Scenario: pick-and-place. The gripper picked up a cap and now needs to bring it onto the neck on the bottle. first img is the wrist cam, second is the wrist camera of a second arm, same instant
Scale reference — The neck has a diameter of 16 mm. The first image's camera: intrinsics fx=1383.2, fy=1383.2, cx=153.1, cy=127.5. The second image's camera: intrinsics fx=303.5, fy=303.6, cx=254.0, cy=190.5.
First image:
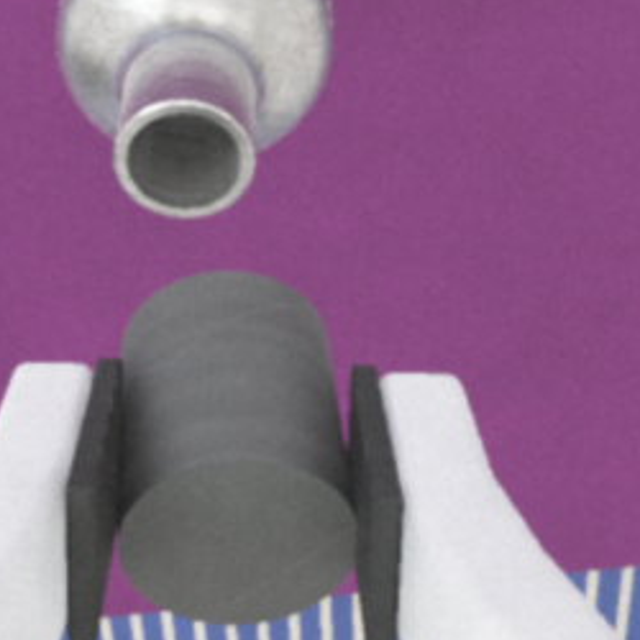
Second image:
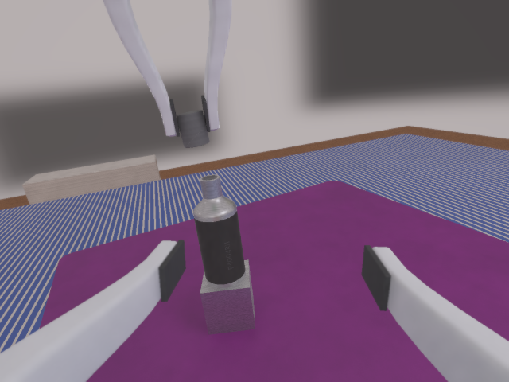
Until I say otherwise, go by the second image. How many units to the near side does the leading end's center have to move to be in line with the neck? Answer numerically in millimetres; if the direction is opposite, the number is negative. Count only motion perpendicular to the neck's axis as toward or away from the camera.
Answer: +4
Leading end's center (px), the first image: (224, 350)
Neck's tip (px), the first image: (183, 162)
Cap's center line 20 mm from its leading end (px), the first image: (235, 506)
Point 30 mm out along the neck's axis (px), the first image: (168, 337)
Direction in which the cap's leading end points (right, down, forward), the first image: [-0.01, -0.54, 0.84]
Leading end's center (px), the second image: (197, 144)
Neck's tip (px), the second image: (209, 177)
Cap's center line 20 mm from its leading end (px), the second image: (190, 118)
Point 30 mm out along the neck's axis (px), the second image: (203, 140)
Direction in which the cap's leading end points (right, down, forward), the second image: [0.18, 0.92, 0.35]
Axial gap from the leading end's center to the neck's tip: 27 mm
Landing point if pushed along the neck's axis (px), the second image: (202, 177)
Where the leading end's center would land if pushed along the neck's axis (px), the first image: (229, 191)
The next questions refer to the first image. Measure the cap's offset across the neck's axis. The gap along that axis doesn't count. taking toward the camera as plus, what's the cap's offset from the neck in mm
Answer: -4 mm
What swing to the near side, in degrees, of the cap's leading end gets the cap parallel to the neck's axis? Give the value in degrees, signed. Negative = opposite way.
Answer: 0
